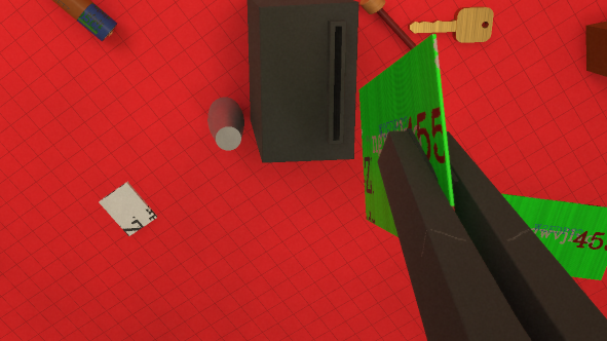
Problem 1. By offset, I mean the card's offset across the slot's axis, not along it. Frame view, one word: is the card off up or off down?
down

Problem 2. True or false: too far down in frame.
True

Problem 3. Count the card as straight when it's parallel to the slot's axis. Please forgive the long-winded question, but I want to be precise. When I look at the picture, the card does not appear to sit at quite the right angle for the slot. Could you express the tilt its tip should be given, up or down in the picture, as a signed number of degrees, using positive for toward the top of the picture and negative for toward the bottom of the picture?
+27.7°

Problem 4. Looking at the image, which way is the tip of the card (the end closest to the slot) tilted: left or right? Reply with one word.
right

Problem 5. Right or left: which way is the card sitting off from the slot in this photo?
right

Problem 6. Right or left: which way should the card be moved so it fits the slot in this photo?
left

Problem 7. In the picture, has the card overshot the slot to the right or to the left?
It has overshot to the right.

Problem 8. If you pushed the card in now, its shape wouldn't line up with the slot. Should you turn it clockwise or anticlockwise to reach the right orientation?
Turn it anticlockwise.
